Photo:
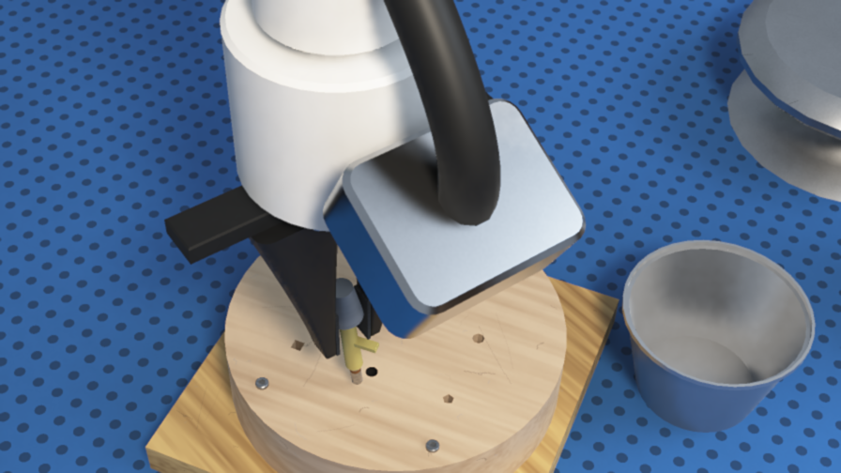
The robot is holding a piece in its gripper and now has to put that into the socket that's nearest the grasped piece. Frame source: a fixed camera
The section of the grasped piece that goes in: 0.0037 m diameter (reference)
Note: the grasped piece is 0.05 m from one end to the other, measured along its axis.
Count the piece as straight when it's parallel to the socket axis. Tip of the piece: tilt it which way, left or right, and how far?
5.0° to the left
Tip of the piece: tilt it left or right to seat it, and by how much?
Left by 5.0°
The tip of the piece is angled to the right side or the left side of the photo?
It is angled to the right side.
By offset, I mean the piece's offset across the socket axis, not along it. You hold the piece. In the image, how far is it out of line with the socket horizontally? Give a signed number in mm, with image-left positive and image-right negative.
+4.8 mm
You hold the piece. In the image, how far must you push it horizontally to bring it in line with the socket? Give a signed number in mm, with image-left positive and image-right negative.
-4.8 mm
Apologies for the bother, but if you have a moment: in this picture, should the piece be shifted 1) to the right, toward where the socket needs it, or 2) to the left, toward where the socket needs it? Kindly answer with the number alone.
1
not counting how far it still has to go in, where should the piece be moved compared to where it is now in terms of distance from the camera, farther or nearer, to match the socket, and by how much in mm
farther, 5.6 mm
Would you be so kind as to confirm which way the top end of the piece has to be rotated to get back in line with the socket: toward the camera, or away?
Away
